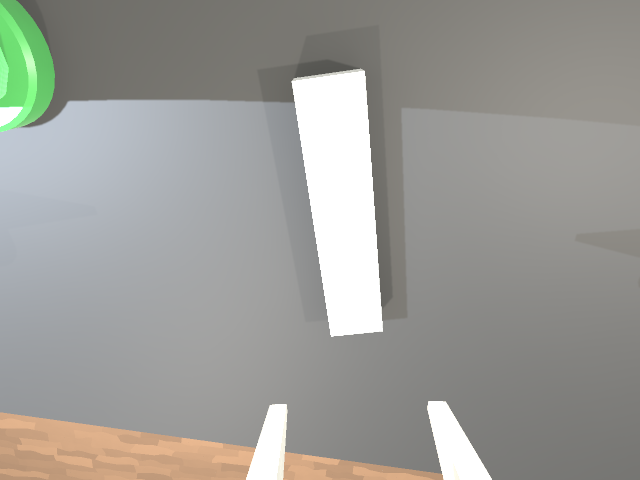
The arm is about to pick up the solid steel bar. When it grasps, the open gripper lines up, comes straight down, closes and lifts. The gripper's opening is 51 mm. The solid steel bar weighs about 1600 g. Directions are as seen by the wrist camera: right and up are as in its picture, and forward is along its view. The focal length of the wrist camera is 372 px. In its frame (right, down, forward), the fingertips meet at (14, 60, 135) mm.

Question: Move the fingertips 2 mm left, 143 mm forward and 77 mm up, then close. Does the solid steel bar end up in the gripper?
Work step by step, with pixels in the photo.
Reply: Open fingertips: (301, 217) and (369, 216)
Their height above the table: 8 mm
Way in: a finger hits the solid steel bar at (375, 222).
Answer: No.
